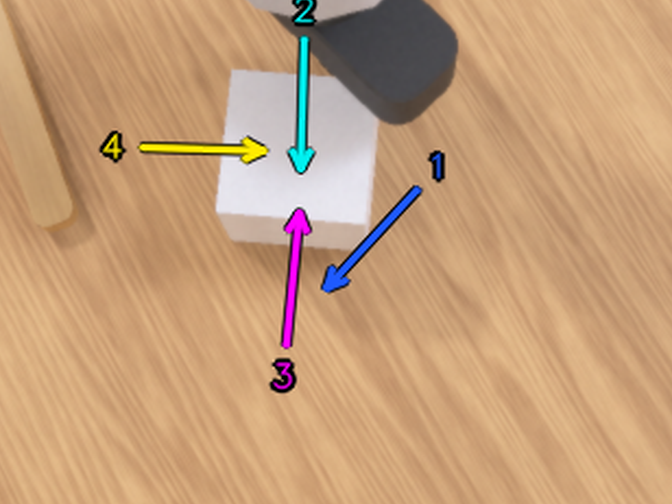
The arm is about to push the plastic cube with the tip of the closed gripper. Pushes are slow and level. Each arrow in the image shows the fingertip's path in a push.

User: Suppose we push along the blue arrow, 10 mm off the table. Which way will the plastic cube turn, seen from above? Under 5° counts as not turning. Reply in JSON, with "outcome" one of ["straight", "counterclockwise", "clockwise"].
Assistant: {"outcome": "clockwise"}
